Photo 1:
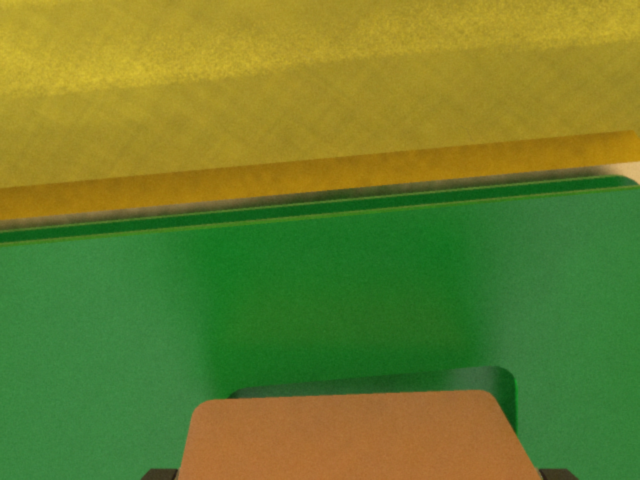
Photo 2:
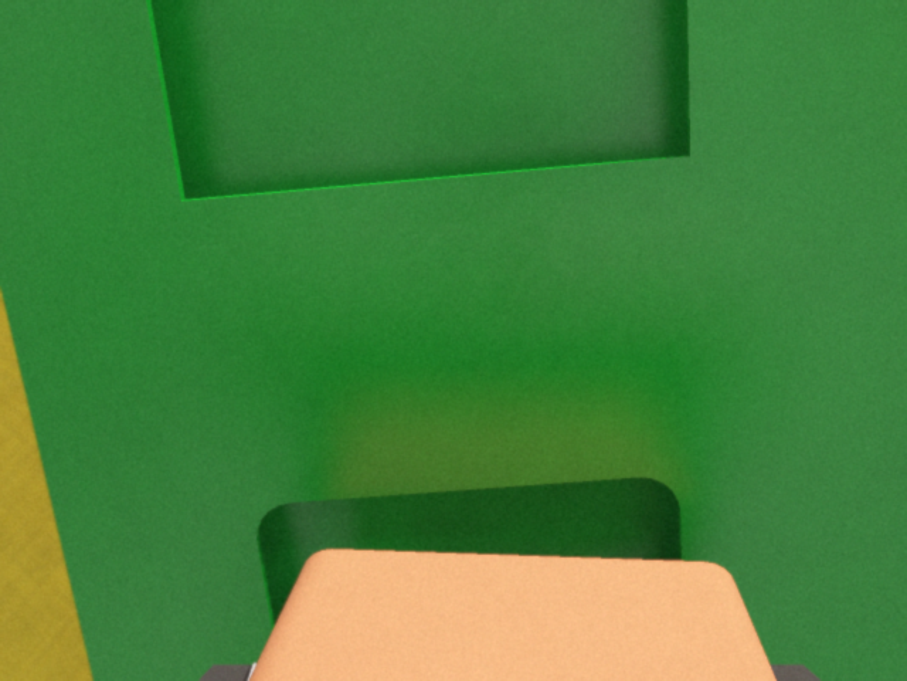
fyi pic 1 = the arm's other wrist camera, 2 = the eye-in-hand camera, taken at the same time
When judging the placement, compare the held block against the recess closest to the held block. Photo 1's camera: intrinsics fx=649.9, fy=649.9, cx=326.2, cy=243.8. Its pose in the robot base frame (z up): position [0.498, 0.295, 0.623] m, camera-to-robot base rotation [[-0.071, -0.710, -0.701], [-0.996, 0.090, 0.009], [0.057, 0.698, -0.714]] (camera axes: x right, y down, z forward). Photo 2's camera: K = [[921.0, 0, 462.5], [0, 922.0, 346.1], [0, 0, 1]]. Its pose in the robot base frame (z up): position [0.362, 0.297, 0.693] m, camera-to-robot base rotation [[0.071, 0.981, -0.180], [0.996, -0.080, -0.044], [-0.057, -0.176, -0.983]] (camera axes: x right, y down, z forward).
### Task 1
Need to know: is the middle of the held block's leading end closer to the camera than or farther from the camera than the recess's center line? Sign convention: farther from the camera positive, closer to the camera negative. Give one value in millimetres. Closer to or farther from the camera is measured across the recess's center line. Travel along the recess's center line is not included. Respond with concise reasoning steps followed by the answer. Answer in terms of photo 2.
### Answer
Photo 2: leading end at (514, 634), recess at (471, 575)
Photo 1: leading end at (346, 447), recess at (372, 434)
Let g be the gap along the axis, d the offset away from photo 2's camera, and s the offset to the right in photo 2
s ≈ 6.1 mm
In photo 2 it looks 7.9 mm out along the axis: 0.51 g + 0.86 d - 0.04 s = 7.9
In photo 1 it looks 1.8 mm out along the axis: 0.56 g - 0.82 d - 0.1 s = 1.8
Solving: g = 9.7 mm, d = 3.7 mm
=> 3.7
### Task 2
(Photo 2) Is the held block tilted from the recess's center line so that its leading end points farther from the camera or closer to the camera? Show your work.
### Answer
If it were straight, the held block would be seen about 34° from end-on
It's seen about 32° from end-on
Its rear end leans 34 - 32 = 2° closer to the camera, so its leading end points farther from the camera
=> farther
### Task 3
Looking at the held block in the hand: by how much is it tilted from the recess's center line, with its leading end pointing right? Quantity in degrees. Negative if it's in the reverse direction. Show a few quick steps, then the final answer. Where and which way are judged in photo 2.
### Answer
Leading end at (514, 634)
10 mm back along its center line: (513, 677)
If it were straight, that would be at (517, 679)
The difference has a component of 3.8 px left
At about 7.71 px/mm, that's 3.8 / 7.71 = 0.5 mm
Its rear end leans asin(0.5 / 10) = 3° that way, so its leading end points right
=> 3
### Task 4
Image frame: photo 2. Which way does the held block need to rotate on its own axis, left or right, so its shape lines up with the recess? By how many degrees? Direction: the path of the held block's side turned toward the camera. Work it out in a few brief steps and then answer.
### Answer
Across its leading end, its midline runs from (309, 626) to (726, 642)
Matched to the recess, that would run from (310, 642) to (726, 626)
So it's rolled about 5° right
=> left, 5 degrees
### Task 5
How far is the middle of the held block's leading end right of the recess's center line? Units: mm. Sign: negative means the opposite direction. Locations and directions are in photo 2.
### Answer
6.1
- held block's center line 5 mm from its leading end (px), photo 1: (348, 463)
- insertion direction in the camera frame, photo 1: [-0.02, -0.30, 0.95]
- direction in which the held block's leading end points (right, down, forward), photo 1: [-0.07, -0.33, 0.94]
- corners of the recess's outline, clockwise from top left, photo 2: (250, 505), (679, 474), (683, 642), (278, 668)
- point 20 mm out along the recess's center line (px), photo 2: (469, 656)
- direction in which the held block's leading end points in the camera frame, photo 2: [0.07, -0.26, 0.96]
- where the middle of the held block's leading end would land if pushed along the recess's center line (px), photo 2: (512, 596)
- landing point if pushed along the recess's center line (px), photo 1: (343, 419)
